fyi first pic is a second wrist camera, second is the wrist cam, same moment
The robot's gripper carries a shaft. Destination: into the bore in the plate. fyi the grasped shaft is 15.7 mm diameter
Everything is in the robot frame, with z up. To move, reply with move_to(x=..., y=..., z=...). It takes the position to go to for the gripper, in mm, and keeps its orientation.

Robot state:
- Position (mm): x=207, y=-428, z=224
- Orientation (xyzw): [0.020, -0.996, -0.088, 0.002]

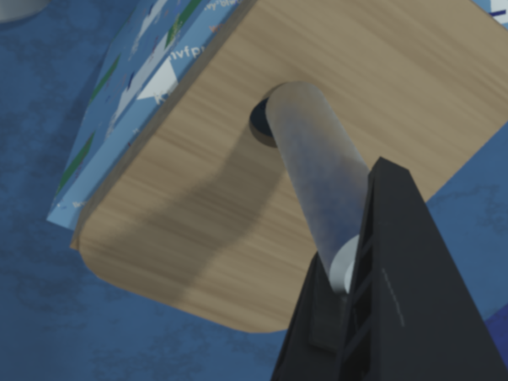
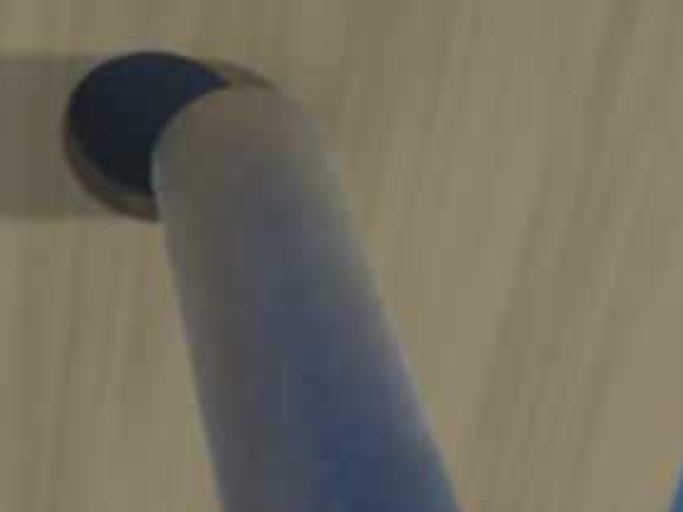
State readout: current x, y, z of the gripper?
x=207, y=-428, z=224

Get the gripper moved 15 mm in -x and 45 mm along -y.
move_to(x=192, y=-473, z=224)

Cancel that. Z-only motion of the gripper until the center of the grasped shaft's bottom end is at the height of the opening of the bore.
move_to(x=207, y=-428, z=221)
